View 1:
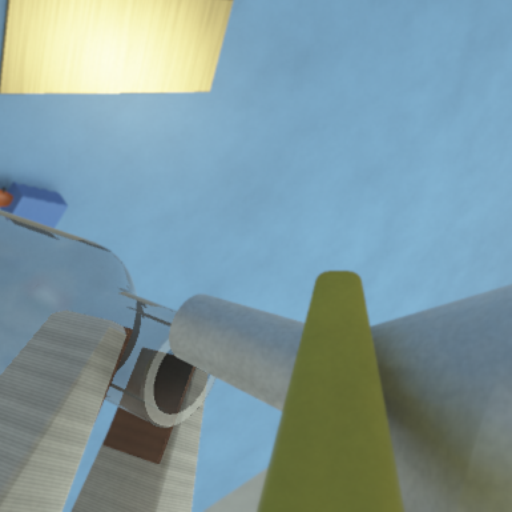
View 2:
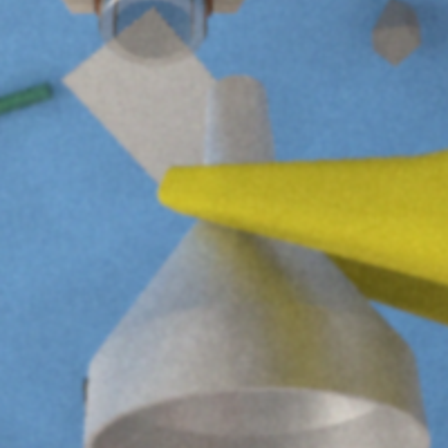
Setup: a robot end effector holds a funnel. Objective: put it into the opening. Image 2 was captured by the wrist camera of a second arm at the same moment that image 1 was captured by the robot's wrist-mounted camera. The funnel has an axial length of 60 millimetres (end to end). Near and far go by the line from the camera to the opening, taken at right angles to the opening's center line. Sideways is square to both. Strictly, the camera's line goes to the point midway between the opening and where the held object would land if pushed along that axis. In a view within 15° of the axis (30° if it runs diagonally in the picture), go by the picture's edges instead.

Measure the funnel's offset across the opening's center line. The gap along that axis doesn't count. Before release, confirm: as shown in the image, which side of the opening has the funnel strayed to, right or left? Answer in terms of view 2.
Right
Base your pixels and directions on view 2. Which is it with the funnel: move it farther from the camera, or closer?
Move it closer to the camera, 7 mm.
